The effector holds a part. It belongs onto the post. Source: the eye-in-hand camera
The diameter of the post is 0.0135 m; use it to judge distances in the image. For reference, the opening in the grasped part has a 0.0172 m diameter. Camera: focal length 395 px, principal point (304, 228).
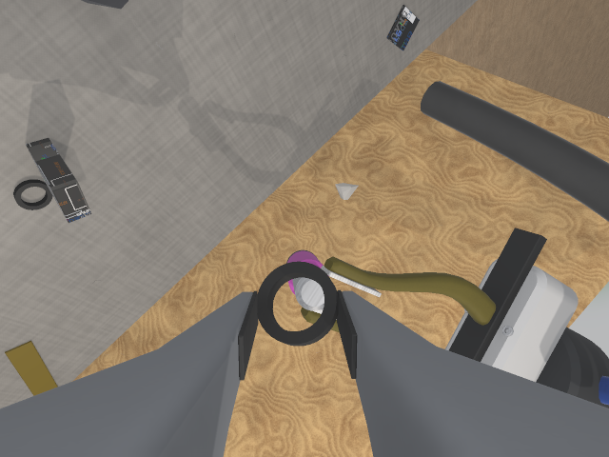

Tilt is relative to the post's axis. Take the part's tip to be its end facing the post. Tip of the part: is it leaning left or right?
Right.
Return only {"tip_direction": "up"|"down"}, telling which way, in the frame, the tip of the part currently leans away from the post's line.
{"tip_direction": "down"}
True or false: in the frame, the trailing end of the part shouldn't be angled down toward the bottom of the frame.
False
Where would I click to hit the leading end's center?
(299, 305)
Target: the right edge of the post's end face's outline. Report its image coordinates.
(328, 292)
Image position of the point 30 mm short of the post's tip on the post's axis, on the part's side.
(324, 315)
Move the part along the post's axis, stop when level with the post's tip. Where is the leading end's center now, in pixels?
(297, 293)
